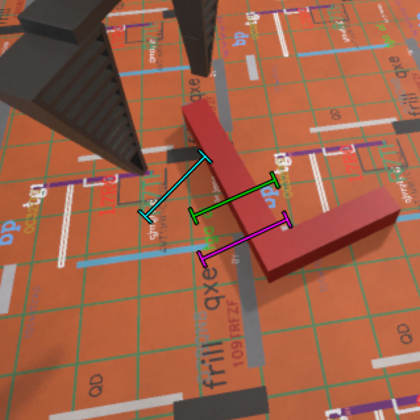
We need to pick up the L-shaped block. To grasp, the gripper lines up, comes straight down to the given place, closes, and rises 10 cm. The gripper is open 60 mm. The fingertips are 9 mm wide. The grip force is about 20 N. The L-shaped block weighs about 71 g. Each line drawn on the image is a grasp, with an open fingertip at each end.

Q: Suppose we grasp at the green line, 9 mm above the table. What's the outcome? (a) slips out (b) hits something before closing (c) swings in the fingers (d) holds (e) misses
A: d
